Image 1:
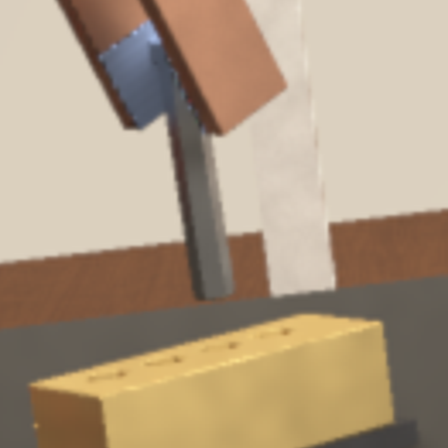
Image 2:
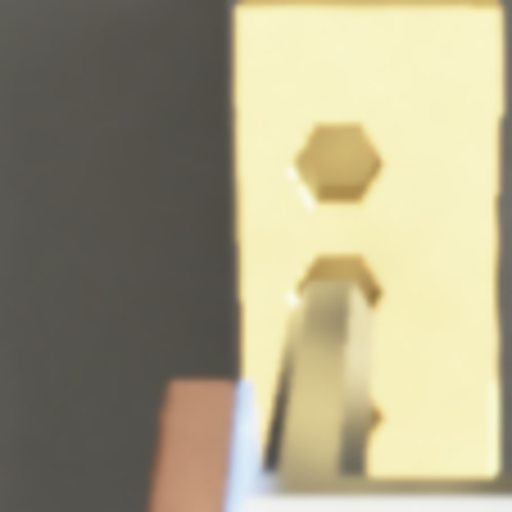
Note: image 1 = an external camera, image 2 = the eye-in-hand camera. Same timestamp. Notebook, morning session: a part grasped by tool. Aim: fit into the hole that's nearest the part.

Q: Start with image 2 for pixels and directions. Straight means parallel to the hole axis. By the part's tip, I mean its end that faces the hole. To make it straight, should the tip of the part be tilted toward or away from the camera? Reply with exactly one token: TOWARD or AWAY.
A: AWAY

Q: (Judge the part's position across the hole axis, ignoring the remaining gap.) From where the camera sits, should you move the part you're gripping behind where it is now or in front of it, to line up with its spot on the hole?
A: Behind

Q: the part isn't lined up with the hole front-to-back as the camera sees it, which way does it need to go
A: back, away from the camera

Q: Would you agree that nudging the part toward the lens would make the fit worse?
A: Yes
